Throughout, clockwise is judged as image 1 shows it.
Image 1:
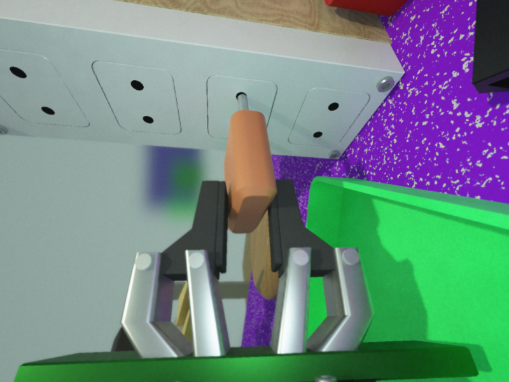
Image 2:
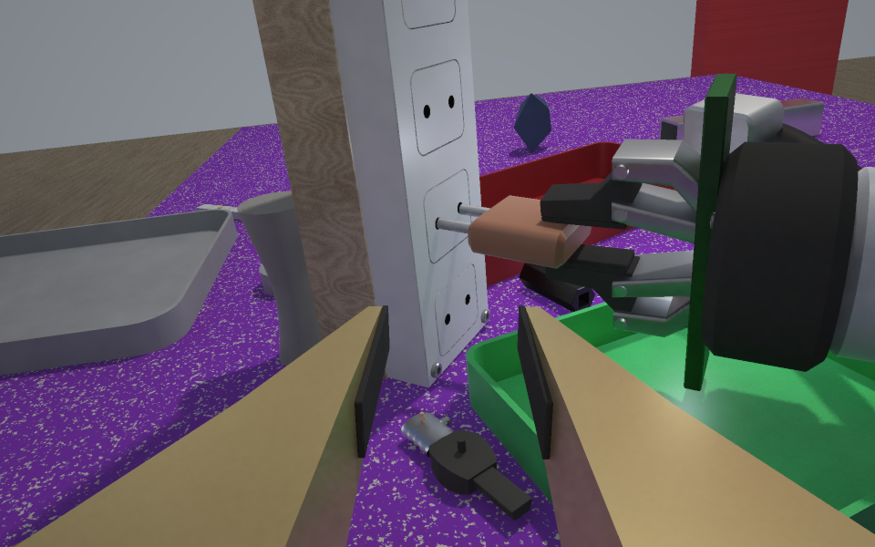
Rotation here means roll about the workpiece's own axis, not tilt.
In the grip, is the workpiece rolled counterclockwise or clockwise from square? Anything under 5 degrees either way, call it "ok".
clockwise

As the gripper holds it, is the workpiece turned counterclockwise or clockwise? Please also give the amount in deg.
clockwise, 10 degrees

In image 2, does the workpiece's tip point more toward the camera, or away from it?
away
